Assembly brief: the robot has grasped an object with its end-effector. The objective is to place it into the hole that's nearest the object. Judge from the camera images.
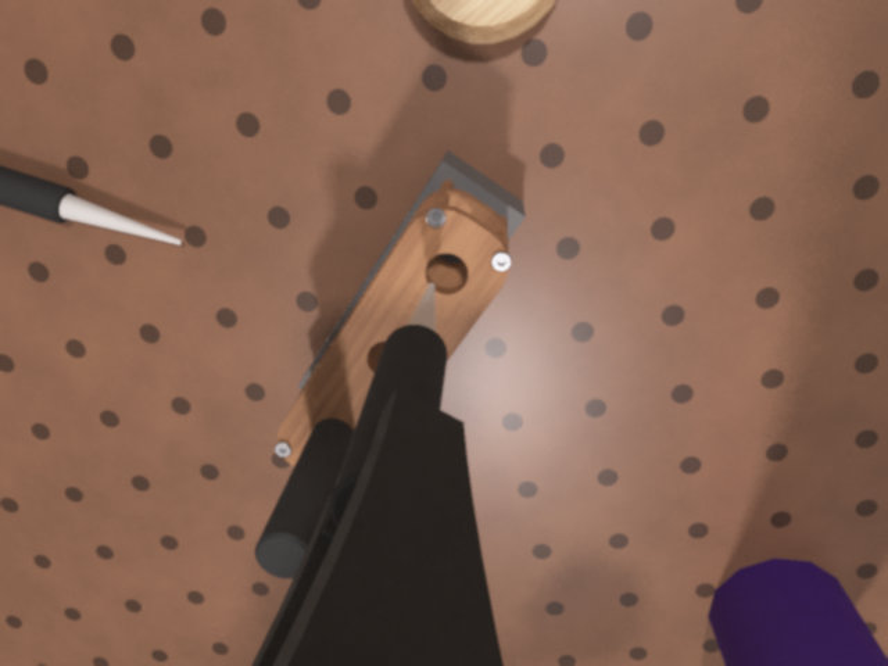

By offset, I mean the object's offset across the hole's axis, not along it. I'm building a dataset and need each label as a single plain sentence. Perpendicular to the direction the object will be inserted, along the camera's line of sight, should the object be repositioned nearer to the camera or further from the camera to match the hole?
It should be repositioned nearer to the camera.
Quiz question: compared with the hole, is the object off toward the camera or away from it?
Away from it
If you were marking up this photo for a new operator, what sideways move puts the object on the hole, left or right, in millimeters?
Right, 3.9 mm
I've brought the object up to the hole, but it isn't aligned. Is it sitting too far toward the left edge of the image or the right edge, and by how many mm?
The left edge, 3.9 mm
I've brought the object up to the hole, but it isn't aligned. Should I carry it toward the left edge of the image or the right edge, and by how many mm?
The right edge, 3.9 mm
